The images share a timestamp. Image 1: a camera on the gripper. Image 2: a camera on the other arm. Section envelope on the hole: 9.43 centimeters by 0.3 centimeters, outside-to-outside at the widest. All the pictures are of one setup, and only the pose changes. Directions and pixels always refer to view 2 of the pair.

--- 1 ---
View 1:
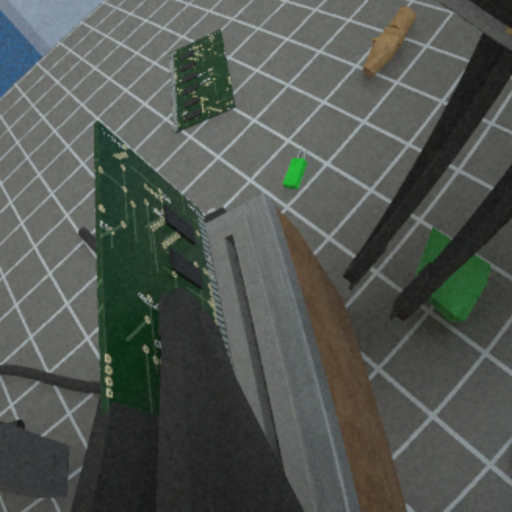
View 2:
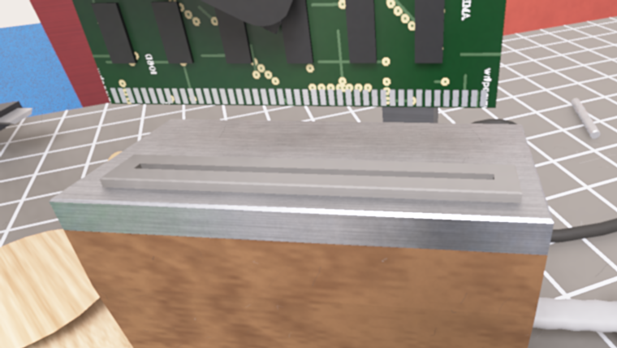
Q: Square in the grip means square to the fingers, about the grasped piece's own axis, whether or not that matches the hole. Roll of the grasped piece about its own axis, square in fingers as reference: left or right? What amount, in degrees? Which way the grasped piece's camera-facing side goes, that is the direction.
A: left, 21°
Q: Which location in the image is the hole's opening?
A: (305, 171)

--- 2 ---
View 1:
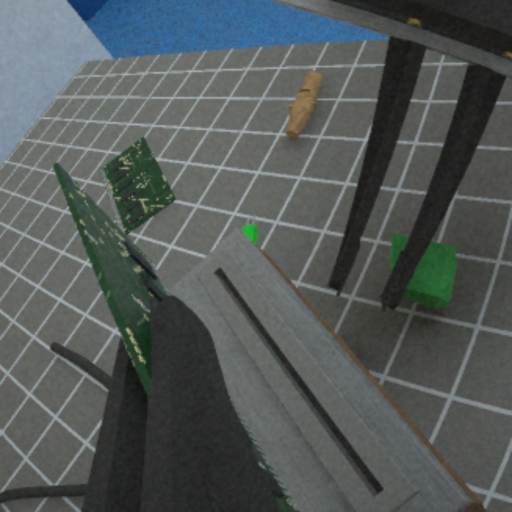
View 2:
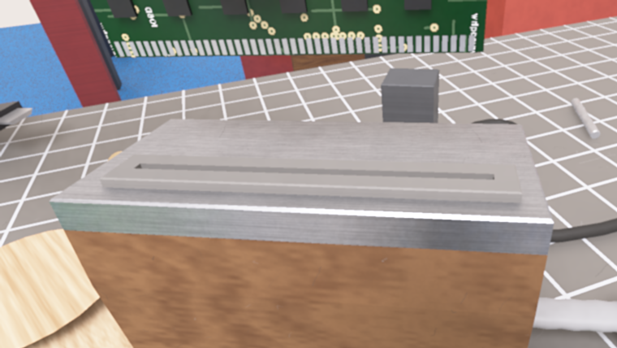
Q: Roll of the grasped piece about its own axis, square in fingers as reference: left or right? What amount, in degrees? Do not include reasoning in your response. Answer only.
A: 0°
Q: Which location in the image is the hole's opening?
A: (305, 171)

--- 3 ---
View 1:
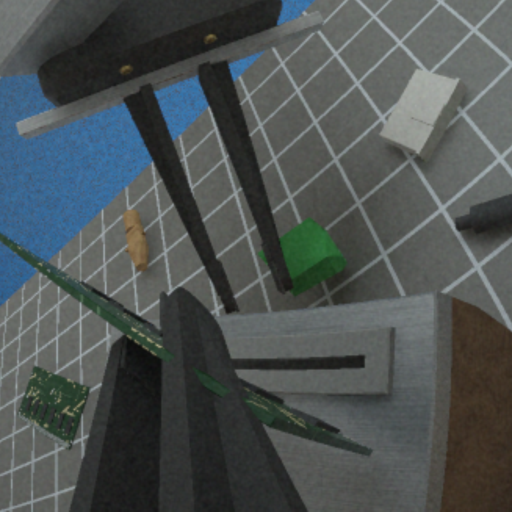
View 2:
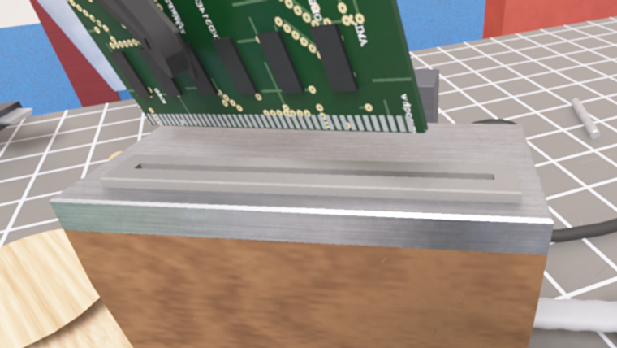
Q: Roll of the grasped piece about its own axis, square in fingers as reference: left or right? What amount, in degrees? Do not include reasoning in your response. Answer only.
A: right, 23°
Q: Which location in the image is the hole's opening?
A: (305, 171)

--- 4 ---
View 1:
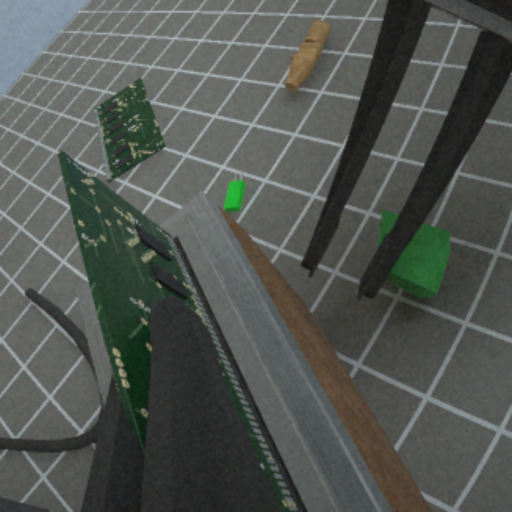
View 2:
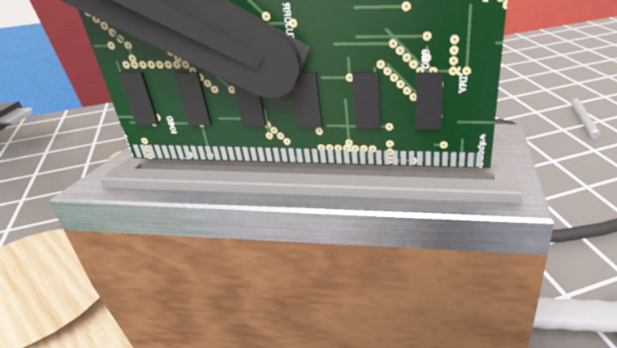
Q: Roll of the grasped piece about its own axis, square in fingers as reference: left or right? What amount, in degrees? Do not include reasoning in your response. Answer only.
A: left, 7°
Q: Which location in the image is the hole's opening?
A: (305, 171)

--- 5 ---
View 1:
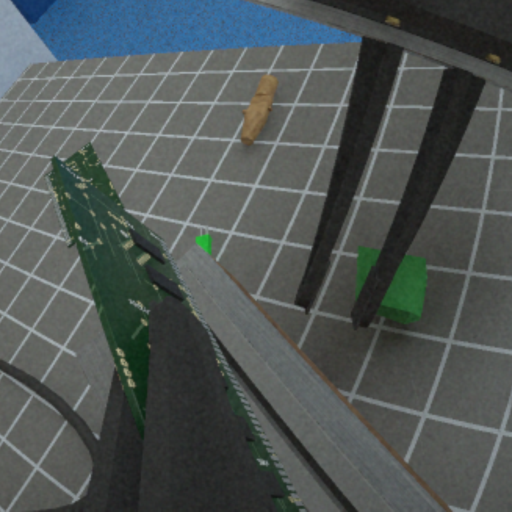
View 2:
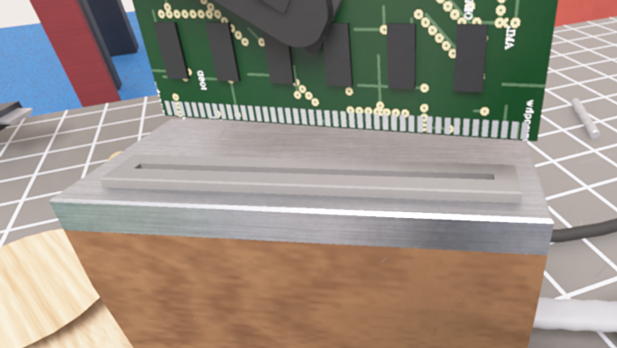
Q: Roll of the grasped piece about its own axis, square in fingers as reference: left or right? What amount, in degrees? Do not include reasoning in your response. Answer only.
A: left, 5°
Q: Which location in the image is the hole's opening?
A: (305, 171)
